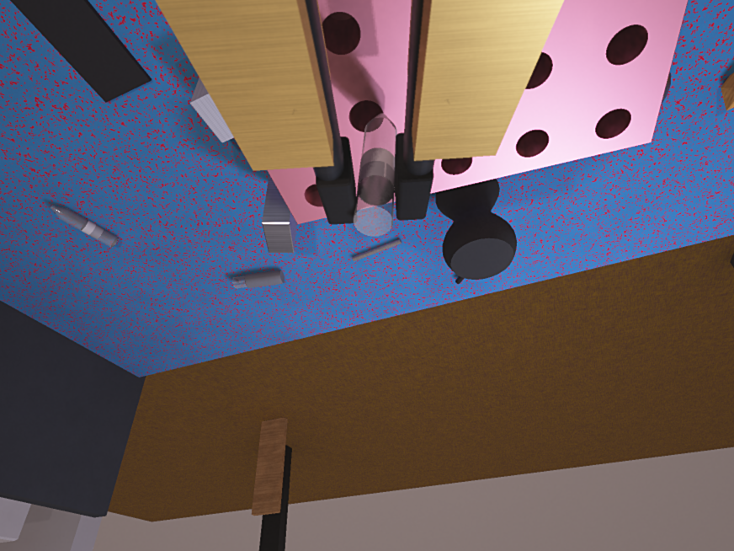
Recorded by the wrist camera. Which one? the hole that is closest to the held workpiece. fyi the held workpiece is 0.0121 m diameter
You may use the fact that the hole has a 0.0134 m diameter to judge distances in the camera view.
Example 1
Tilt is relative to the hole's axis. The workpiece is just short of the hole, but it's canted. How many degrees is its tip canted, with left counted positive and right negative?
-5°
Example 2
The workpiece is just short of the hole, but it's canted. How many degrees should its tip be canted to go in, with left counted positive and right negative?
+5°
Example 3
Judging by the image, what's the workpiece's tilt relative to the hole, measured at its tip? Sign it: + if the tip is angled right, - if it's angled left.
5°
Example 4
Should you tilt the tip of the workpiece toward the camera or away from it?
toward
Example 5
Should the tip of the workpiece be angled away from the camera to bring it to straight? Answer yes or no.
no
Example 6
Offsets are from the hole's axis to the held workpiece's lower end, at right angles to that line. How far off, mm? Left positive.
-6.0 mm
